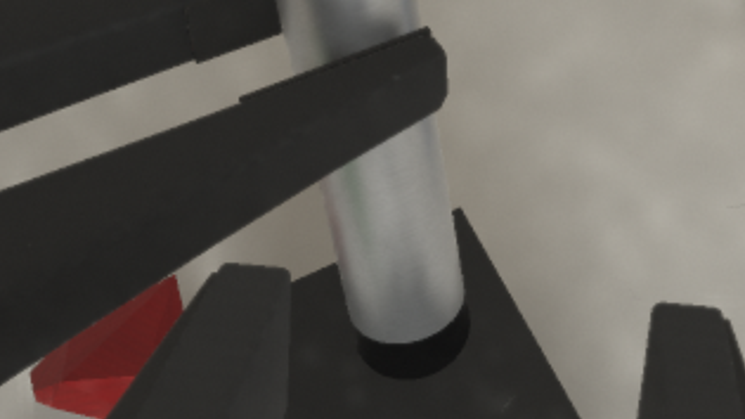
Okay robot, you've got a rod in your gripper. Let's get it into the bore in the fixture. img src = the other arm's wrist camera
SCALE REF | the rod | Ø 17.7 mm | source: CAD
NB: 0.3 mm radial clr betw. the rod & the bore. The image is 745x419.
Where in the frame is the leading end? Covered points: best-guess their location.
(408, 307)
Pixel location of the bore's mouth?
(412, 325)
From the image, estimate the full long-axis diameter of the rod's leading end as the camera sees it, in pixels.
90
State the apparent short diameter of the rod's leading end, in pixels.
64
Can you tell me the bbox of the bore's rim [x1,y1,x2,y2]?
[353, 275, 470, 379]
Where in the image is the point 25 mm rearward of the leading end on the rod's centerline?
(384, 184)
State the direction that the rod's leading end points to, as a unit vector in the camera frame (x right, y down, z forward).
[0.07, 0.84, 0.54]
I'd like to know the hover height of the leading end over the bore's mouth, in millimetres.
6
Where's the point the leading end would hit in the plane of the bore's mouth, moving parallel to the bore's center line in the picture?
(412, 326)
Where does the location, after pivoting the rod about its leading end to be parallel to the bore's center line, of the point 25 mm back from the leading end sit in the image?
(388, 215)
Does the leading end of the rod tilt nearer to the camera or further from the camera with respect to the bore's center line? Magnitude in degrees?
14 degrees nearer
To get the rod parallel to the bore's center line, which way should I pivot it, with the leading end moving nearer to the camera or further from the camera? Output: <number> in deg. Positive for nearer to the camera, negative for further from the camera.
-14
